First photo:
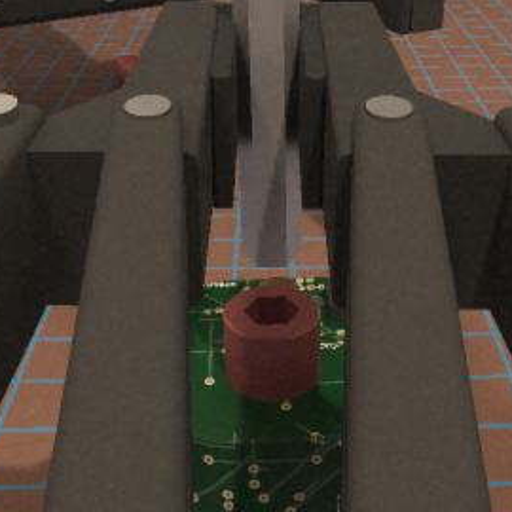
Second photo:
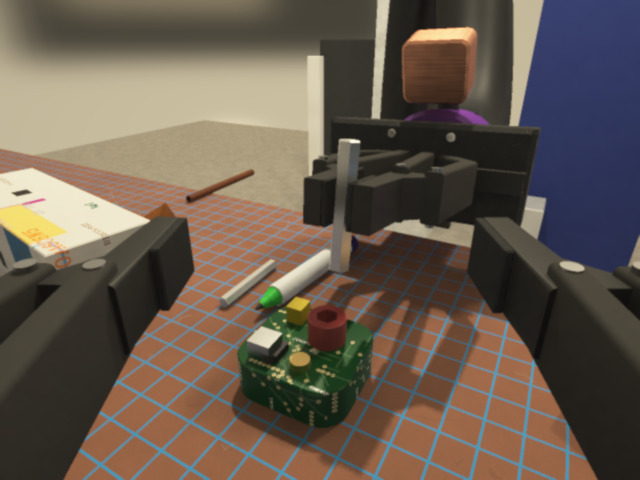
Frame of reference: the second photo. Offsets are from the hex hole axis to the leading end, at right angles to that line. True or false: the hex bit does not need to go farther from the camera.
True

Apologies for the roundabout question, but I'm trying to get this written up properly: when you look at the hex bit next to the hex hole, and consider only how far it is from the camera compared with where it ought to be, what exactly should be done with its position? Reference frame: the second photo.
Move it closer to the camera

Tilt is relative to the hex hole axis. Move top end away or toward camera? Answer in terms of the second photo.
toward

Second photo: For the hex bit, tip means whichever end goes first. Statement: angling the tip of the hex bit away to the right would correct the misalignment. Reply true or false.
true

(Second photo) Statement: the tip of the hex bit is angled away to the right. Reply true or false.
false

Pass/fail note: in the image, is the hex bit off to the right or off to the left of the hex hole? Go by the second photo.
Off to the right
